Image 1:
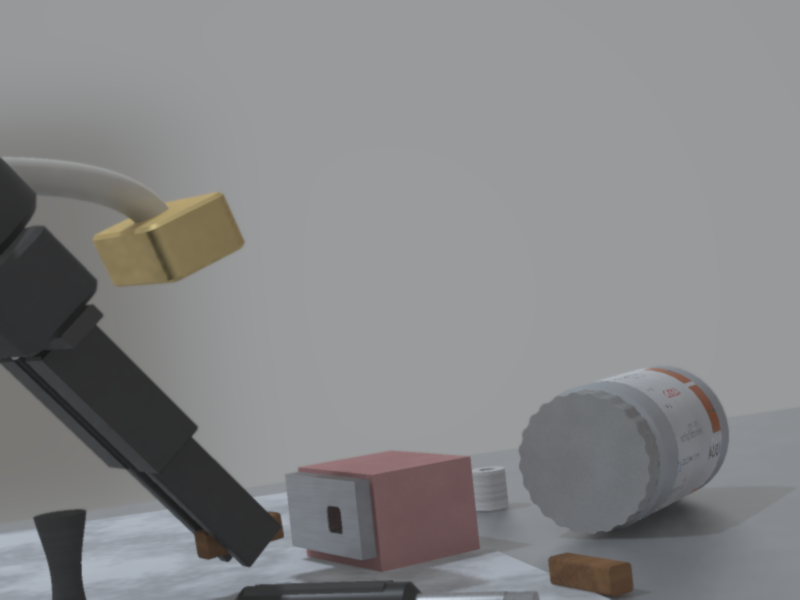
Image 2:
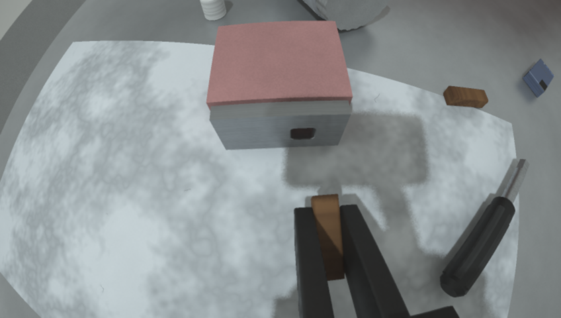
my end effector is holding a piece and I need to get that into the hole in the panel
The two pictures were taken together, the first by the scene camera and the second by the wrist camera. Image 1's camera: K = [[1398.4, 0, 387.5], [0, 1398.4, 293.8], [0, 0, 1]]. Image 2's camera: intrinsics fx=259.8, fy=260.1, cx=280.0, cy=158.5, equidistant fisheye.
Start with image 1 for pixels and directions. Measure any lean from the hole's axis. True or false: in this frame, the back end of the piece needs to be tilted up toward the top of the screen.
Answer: True
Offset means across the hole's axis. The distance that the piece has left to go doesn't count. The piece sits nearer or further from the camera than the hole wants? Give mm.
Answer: Nearer, 7.3 mm.
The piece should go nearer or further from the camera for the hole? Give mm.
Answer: Further, 7.3 mm.
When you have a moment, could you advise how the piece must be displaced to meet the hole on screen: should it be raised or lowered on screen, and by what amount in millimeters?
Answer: Lowered, 3.0 mm
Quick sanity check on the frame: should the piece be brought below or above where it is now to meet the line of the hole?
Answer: Below
